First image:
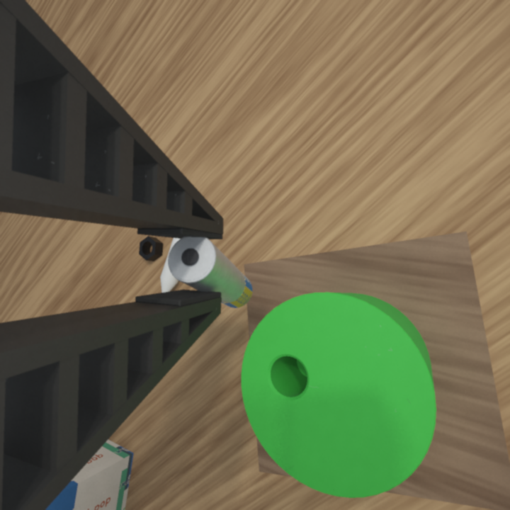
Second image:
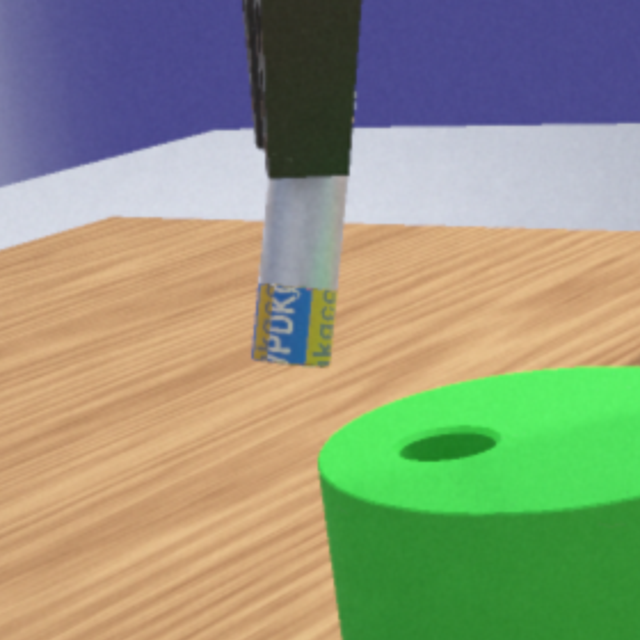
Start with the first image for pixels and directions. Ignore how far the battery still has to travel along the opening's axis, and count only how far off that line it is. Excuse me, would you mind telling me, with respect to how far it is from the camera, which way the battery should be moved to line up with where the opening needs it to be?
Nearer the camera

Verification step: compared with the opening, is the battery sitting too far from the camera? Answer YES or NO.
YES

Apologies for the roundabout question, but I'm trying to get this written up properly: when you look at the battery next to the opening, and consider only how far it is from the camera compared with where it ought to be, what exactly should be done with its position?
Move it closer to the camera

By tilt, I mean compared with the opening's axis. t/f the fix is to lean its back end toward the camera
false

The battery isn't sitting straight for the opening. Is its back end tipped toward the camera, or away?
Toward

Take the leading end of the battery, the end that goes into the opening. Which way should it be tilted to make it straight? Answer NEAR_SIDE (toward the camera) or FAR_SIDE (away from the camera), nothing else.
NEAR_SIDE

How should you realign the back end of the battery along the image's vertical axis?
Tilt it down

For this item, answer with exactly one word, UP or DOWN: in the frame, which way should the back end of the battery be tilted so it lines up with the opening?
DOWN

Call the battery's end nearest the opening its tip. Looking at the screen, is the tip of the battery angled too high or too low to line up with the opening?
Too low

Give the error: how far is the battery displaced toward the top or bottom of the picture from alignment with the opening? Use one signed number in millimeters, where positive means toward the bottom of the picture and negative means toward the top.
-38 mm

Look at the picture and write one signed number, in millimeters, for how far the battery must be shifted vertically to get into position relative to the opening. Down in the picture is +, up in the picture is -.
+38 mm
